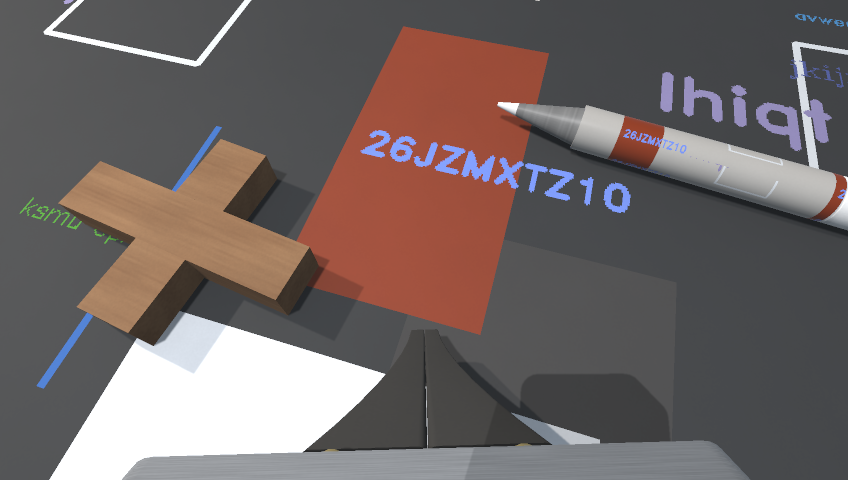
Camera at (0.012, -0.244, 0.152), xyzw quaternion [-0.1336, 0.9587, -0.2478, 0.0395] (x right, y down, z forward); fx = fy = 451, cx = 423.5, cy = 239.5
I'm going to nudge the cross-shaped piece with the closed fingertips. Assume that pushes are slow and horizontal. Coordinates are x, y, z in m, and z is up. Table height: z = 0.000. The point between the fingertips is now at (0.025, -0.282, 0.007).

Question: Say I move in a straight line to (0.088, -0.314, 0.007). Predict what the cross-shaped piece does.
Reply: It slides, and turns counterclockwise by about 15° (seen from above).

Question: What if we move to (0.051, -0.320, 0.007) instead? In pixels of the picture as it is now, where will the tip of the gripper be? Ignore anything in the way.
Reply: (385, 233)
